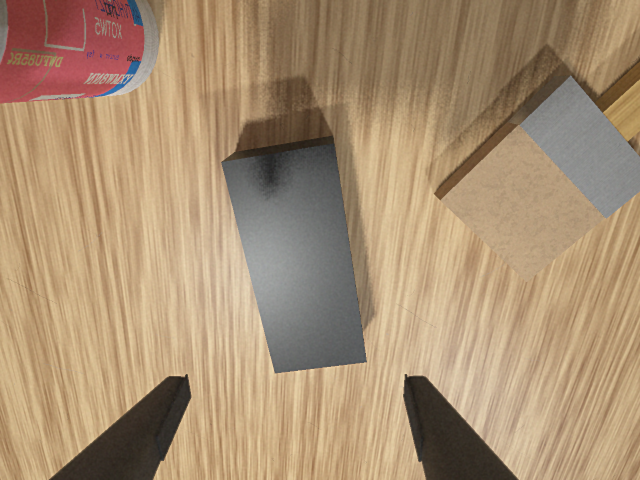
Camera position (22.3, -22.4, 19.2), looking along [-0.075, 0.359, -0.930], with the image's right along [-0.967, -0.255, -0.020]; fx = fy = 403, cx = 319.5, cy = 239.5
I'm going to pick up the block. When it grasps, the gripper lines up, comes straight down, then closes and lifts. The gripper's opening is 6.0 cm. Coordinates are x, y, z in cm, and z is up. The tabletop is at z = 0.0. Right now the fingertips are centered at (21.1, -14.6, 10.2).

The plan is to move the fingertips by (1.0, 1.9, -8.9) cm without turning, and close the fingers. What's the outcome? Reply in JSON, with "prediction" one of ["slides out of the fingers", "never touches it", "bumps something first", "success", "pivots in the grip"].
{"prediction": "bumps something first"}
